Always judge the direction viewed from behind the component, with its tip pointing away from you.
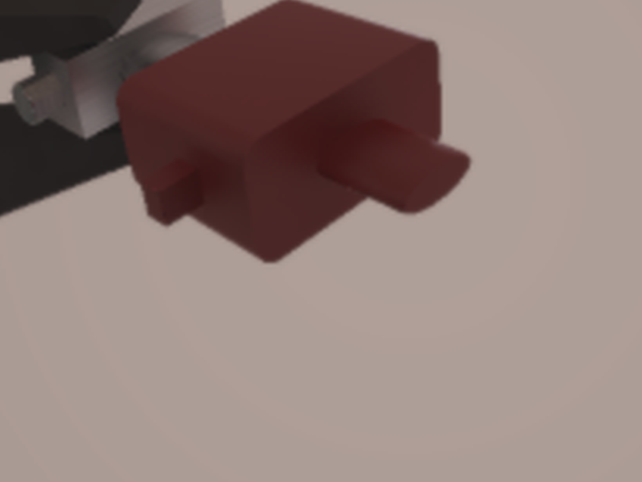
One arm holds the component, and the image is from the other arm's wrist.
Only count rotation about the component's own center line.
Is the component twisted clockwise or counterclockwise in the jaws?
Counterclockwise
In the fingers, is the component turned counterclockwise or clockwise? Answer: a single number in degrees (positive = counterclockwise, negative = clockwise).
+17
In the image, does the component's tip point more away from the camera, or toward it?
Toward
